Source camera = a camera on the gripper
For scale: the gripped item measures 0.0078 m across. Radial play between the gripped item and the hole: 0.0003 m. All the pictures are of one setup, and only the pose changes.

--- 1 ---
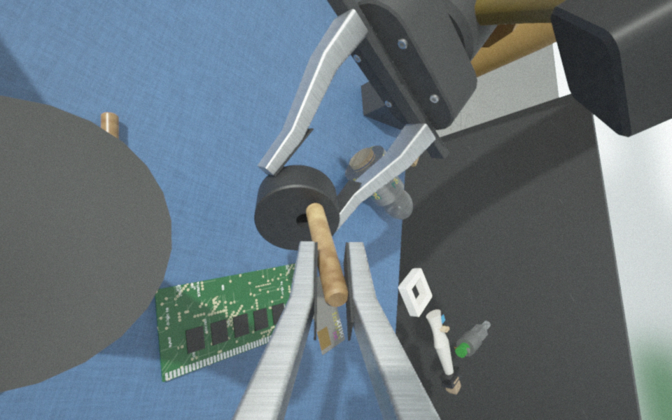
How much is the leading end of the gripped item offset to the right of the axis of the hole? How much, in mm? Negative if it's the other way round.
4.5
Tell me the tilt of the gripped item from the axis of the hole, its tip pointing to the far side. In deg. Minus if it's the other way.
7
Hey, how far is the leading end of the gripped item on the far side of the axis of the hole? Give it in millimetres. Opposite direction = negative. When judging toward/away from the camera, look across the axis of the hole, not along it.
-8.0
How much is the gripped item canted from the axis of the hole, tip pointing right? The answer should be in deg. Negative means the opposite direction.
-5
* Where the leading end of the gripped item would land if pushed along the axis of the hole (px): (314, 206)
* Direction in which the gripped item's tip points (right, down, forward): [-0.17, -0.51, 0.84]
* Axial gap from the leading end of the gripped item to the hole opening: 2.4 mm

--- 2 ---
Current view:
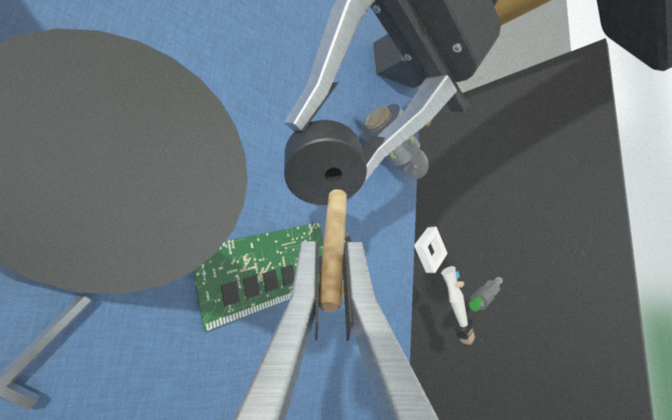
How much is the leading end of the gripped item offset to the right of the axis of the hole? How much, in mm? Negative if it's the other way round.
0.5
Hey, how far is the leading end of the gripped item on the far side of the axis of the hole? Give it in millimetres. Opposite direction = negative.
-2.3
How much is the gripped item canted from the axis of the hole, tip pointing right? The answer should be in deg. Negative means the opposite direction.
9
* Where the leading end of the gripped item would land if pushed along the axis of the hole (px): (333, 170)
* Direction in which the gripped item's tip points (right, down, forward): [0.07, -0.69, 0.72]
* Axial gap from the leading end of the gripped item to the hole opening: 17.7 mm

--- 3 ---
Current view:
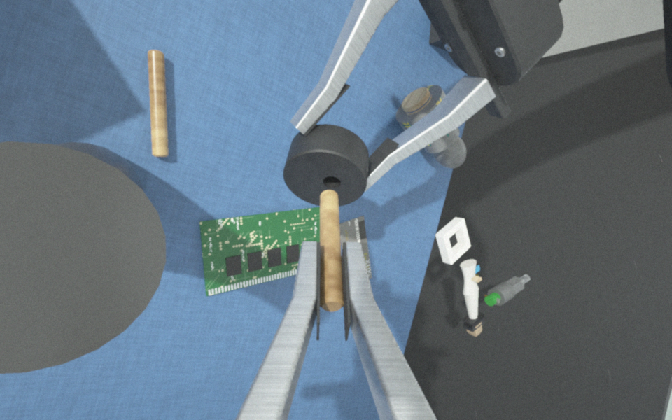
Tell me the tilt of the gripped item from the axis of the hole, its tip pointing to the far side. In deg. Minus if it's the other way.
11
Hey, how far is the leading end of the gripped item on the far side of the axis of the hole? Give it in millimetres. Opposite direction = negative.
-5.0
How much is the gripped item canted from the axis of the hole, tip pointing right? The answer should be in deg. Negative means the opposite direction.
-7
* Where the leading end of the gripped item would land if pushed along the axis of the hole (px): (332, 175)
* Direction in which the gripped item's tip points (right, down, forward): [-0.02, -0.68, 0.73]
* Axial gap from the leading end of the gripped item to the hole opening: 12.0 mm

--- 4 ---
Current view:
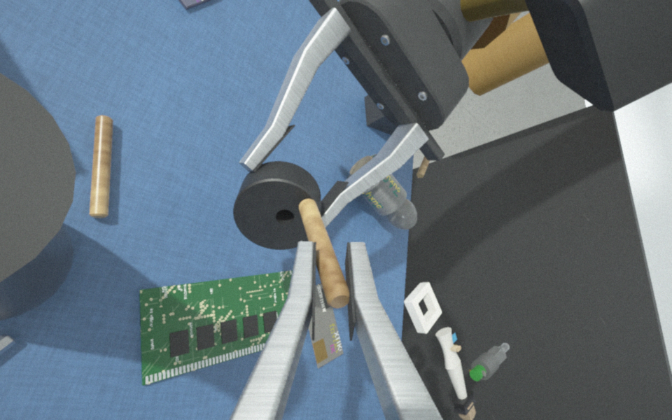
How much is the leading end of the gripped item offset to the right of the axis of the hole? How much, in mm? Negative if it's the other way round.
9.2
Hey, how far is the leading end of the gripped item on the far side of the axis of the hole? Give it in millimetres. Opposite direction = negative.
-8.5
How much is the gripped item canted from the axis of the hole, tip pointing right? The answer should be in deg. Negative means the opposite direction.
-13
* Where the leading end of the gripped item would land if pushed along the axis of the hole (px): (307, 204)
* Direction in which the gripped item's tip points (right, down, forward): [-0.24, -0.57, 0.79]
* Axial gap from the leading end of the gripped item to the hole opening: 1.0 mm

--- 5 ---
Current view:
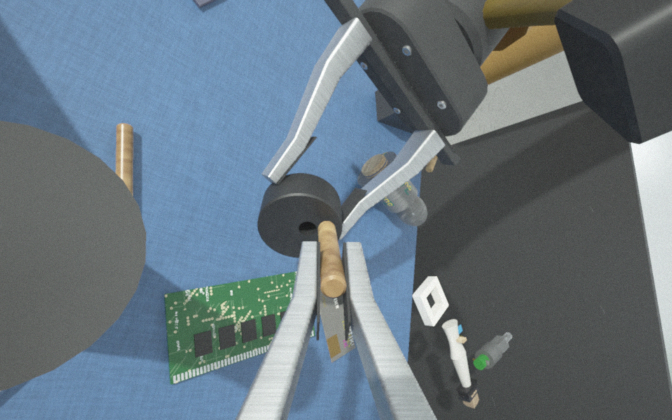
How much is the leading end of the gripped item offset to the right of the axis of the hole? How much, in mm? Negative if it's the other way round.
8.7
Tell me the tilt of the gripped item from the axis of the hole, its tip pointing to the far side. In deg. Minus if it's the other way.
21
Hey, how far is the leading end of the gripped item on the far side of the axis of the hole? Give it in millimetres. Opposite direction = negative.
-2.8
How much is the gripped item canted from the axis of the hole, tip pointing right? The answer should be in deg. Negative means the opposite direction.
-1
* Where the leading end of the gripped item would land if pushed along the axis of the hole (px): (326, 224)
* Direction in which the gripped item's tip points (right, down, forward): [-0.05, -0.28, 0.96]
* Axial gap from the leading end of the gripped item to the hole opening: 3.0 mm

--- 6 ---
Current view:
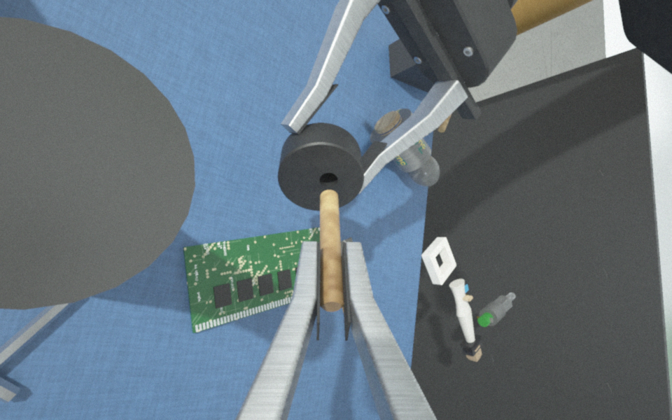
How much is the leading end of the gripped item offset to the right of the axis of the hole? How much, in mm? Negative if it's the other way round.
0.0
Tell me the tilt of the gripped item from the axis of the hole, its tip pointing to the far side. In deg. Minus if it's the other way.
0
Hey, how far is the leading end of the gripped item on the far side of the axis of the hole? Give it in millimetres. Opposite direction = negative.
0.0
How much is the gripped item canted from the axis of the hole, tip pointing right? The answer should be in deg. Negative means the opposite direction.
0
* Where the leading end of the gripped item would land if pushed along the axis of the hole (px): (328, 180)
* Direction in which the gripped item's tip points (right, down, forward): [-0.02, -0.68, 0.73]
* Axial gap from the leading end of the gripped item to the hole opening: 10.8 mm

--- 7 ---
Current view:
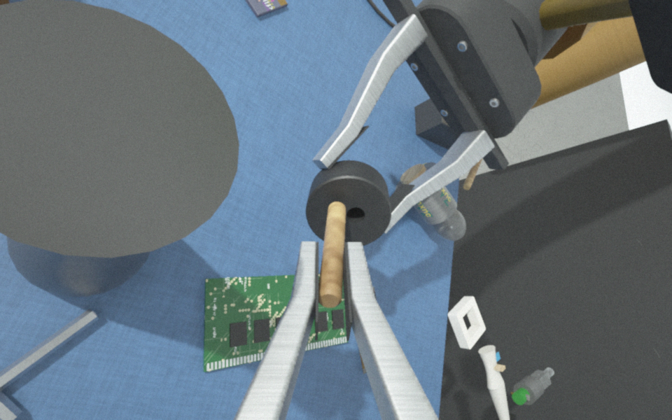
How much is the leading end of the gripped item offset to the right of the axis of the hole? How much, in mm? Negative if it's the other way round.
-8.6
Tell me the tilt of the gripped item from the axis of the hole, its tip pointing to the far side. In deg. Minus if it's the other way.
0
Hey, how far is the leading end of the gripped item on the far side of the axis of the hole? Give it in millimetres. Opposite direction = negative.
-5.3
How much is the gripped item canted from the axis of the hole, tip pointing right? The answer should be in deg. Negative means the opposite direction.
0
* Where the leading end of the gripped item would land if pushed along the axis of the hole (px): (337, 204)
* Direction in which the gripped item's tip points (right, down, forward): [0.07, -0.53, 0.84]
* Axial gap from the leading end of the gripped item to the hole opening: 3.2 mm

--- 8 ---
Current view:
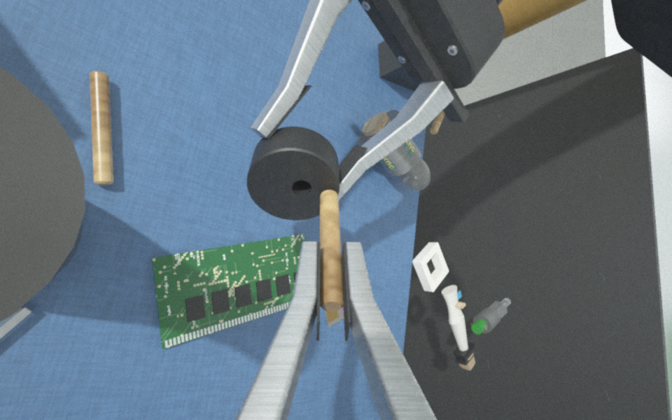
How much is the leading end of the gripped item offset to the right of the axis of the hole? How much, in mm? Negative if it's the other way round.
11.8
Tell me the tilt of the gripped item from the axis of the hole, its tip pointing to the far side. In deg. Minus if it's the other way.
0
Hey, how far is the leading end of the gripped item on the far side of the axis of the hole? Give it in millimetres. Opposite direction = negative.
3.3
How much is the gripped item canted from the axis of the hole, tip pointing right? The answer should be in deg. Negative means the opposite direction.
0
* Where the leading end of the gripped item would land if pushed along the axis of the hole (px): (329, 194)
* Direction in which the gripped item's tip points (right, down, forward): [-0.02, -0.68, 0.73]
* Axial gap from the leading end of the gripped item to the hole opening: 0.6 mm
